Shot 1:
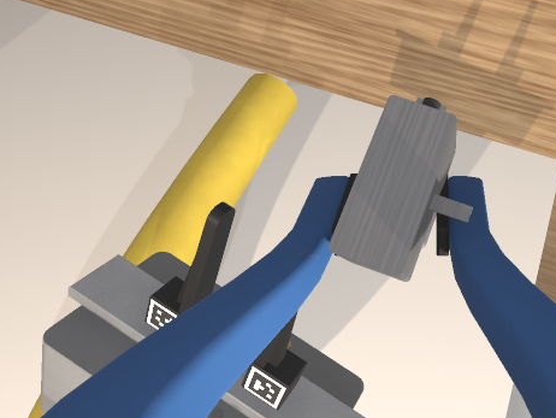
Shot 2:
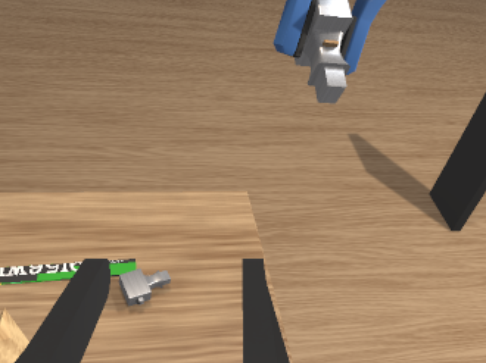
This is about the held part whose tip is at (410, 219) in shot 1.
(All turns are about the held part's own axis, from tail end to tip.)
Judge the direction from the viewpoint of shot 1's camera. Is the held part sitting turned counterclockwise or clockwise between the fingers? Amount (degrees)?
Clockwise, 19°
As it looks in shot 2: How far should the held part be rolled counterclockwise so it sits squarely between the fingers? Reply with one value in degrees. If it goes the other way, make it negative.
-19
